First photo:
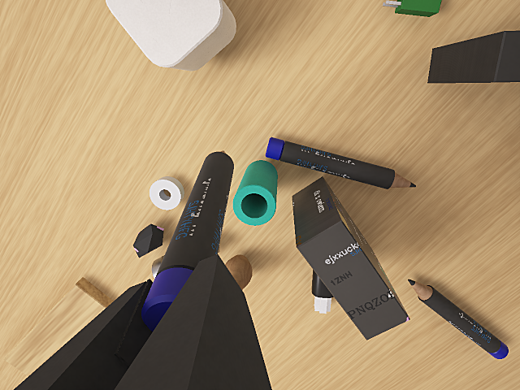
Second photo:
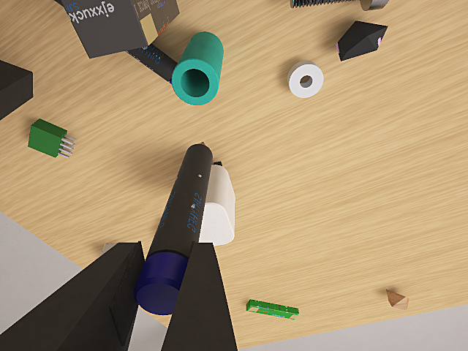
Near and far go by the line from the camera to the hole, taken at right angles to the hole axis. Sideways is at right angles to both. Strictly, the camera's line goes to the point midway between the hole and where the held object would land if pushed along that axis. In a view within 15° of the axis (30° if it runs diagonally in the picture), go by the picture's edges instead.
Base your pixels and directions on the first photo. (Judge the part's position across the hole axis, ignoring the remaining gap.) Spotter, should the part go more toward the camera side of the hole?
No
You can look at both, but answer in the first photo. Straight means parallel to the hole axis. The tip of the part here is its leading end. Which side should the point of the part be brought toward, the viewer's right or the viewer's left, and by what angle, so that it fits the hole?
The viewer's right, 7°
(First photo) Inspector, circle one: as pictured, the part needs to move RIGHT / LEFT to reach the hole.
Right
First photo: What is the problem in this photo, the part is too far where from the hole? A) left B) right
A
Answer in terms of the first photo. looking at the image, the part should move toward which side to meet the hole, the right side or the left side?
the right side
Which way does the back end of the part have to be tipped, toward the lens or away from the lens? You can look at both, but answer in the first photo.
Toward the lens
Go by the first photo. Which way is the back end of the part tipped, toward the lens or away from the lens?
Away from the lens
